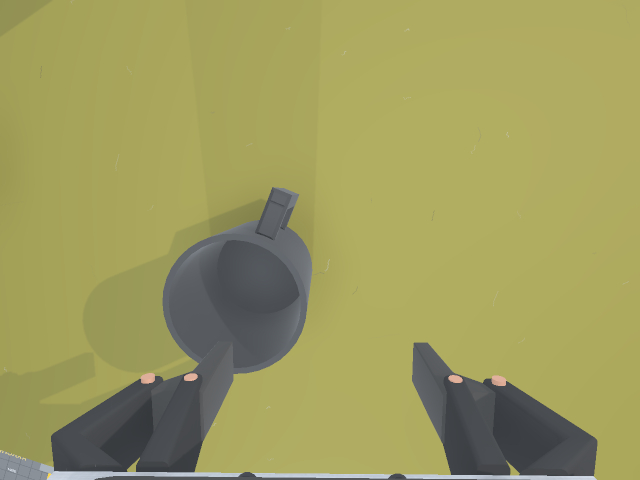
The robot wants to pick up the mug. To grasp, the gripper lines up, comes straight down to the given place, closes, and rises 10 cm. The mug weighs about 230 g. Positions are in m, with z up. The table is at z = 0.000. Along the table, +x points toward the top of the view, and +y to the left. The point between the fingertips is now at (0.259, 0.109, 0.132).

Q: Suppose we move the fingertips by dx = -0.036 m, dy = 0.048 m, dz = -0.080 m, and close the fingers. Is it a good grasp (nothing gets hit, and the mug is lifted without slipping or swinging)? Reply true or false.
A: false
